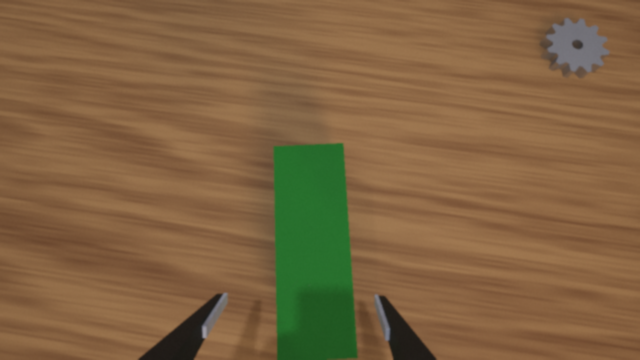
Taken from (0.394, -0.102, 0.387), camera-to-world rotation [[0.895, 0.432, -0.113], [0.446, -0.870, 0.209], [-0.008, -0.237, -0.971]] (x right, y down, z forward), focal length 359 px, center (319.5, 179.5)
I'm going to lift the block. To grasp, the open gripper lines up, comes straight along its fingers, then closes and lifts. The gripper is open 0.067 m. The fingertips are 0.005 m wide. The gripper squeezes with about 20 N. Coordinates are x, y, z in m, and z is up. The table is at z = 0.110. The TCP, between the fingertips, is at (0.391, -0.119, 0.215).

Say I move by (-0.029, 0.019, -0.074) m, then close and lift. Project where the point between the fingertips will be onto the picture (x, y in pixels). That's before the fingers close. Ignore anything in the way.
(282, 243)

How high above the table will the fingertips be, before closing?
0.031 m

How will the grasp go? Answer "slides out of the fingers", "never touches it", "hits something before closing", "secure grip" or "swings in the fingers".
hits something before closing

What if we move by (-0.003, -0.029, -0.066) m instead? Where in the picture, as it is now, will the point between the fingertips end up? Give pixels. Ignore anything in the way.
(281, 331)

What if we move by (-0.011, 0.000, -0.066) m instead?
(291, 281)

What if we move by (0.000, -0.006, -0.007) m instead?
(295, 310)
